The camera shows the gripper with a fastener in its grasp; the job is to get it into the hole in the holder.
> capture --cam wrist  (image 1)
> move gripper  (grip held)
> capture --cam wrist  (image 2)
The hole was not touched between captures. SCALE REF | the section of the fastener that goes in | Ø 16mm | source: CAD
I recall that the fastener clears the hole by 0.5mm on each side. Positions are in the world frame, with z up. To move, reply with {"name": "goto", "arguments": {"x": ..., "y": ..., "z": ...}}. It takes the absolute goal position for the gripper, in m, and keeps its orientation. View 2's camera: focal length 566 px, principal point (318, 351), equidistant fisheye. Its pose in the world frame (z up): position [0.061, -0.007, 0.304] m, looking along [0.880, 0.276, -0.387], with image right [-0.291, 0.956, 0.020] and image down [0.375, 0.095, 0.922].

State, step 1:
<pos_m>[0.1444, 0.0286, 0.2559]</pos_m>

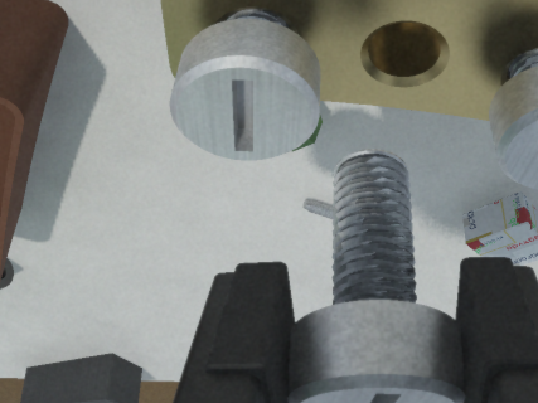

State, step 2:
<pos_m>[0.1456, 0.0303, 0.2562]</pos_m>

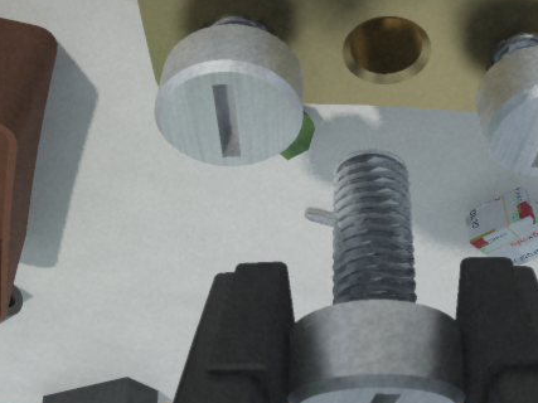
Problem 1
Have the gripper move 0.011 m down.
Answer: {"name": "goto", "arguments": {"x": 0.1456, "y": 0.0303, "z": 0.2452}}
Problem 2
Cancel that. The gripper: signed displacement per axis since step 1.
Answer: [0.0012, 0.0017, 0.0003]
